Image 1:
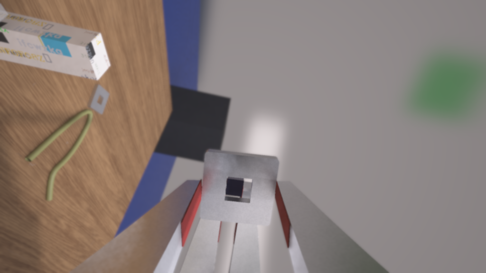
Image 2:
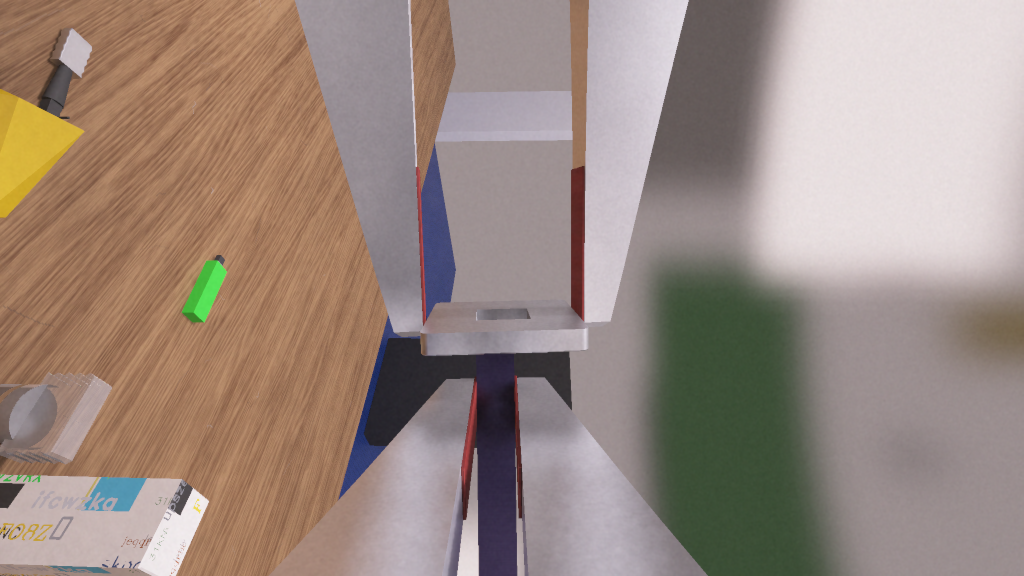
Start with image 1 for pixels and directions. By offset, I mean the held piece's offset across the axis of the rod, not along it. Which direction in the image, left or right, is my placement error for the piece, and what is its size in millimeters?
Right, 2.2 mm
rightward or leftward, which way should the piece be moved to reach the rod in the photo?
leftward
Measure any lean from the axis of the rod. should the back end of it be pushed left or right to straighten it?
right
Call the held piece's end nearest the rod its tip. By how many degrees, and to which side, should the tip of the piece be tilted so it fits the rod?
2° to the left
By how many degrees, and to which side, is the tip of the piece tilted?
2° to the right
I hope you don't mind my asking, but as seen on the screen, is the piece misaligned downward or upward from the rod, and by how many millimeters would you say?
Upward, 1.9 mm
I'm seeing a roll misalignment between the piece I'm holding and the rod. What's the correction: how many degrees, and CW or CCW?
2° CW
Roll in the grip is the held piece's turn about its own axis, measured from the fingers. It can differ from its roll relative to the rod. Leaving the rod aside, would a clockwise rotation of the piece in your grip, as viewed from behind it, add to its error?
Yes
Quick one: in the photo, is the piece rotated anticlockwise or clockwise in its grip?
It's rotated clockwise in its grip.
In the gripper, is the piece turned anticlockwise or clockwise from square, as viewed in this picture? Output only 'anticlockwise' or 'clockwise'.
clockwise
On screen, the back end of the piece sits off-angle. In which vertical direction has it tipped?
Down
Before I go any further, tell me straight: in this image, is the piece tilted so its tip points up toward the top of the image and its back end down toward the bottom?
Yes
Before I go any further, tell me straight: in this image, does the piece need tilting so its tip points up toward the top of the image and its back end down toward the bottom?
No
